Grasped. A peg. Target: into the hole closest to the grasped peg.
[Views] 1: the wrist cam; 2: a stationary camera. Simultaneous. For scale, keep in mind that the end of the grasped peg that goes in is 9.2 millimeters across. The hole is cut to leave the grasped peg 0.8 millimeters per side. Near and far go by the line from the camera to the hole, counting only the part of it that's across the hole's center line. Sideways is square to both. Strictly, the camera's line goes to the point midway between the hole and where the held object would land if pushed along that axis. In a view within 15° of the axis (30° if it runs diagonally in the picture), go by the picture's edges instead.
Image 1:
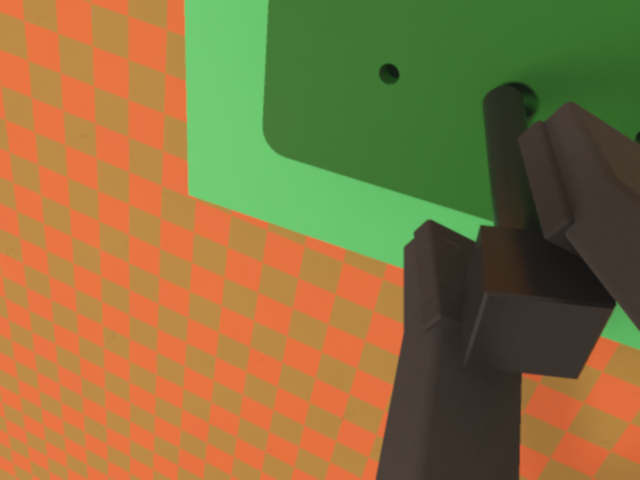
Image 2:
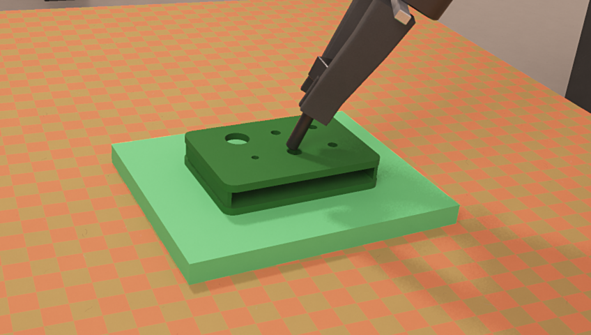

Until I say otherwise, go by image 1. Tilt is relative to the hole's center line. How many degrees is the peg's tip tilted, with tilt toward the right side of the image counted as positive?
-21°
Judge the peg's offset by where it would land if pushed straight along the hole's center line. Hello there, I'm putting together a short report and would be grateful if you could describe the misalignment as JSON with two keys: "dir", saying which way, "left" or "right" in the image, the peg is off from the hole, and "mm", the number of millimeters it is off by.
{"dir": "left", "mm": 2.8}
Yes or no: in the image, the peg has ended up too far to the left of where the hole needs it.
Yes
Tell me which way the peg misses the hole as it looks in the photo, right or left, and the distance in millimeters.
Left, 2.8 millimeters
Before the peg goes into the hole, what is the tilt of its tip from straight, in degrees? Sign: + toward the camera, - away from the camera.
+5°
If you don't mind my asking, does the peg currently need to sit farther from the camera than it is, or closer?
farther
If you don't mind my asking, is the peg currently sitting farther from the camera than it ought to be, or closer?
closer
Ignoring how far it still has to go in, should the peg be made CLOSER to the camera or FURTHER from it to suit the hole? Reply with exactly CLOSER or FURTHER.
FURTHER
